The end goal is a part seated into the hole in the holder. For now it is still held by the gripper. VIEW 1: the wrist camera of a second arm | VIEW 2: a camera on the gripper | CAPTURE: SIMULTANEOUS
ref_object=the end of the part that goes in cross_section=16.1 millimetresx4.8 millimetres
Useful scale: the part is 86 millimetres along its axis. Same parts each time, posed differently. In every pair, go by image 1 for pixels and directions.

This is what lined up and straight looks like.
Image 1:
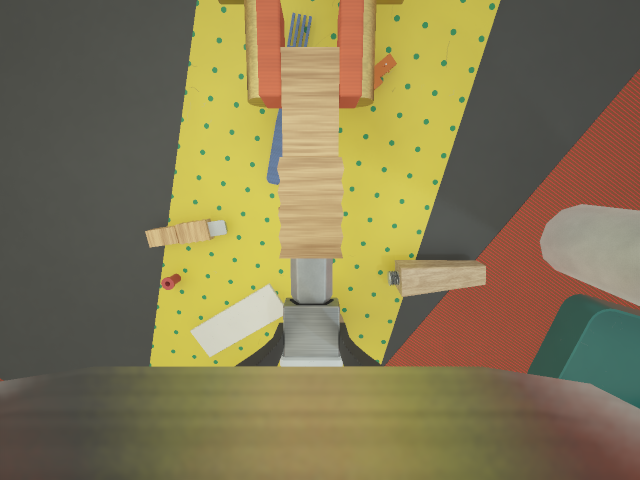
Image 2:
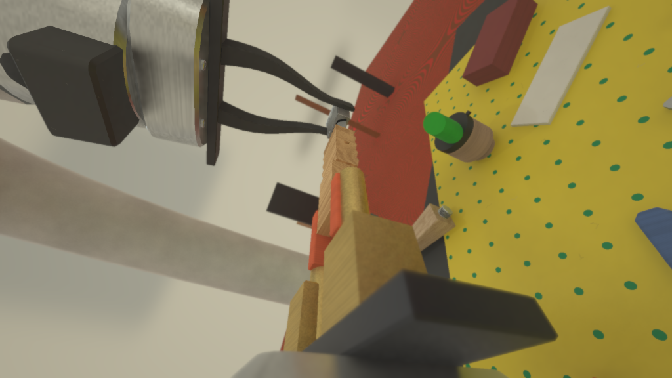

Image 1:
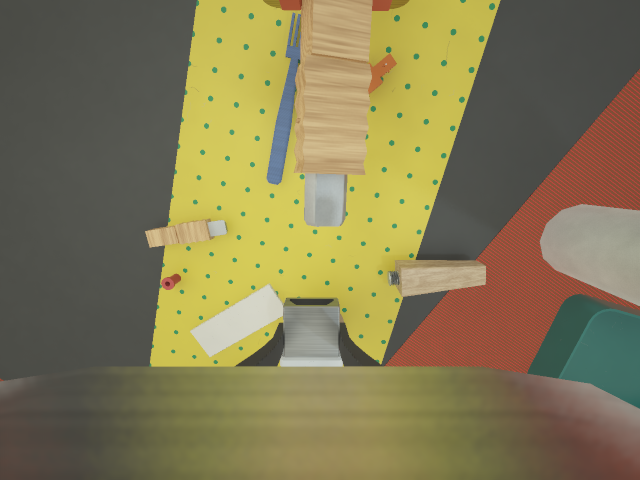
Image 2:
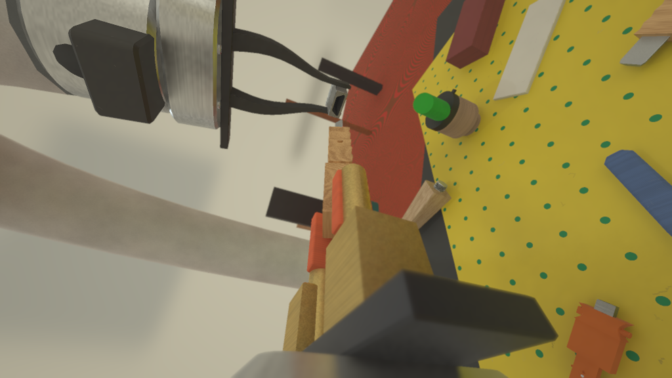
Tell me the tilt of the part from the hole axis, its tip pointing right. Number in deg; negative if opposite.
-2

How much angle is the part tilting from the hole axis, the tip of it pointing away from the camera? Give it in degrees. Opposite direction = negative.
3

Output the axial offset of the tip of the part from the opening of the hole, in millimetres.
29.5

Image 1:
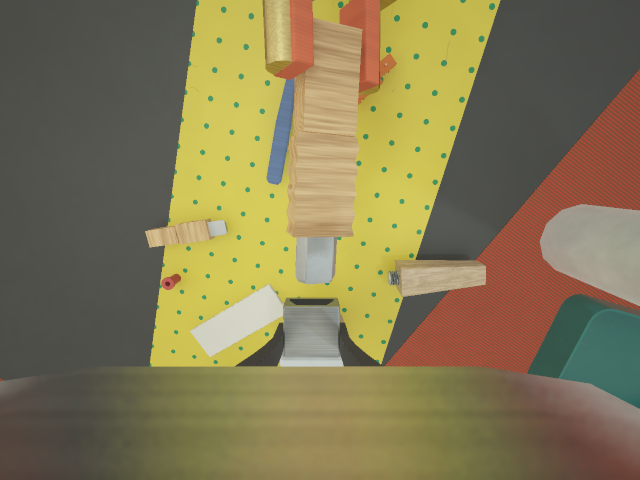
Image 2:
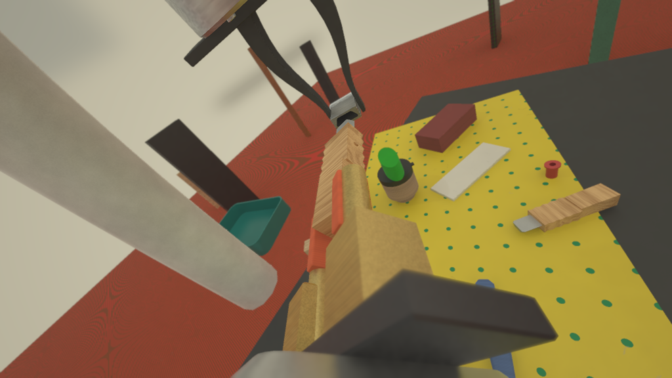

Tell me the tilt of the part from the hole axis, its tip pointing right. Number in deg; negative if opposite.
-2

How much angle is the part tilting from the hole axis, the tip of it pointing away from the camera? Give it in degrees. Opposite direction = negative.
0

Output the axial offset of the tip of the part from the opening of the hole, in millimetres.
7.6

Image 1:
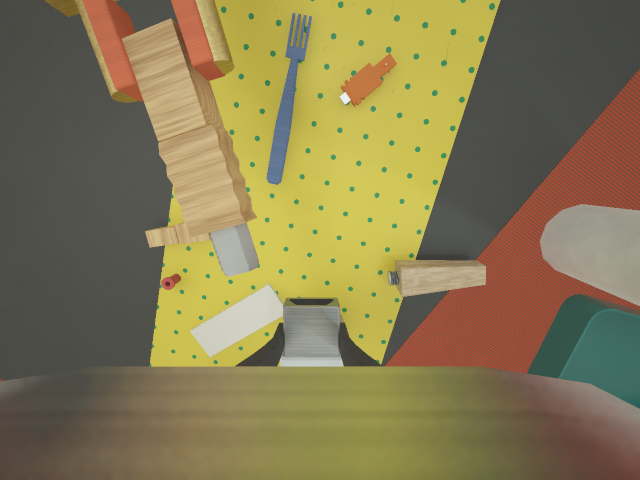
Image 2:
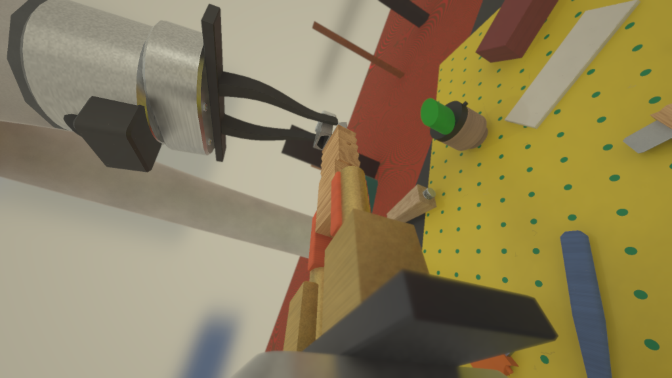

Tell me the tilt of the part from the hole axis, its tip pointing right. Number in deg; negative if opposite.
16

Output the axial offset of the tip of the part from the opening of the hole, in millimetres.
10.4
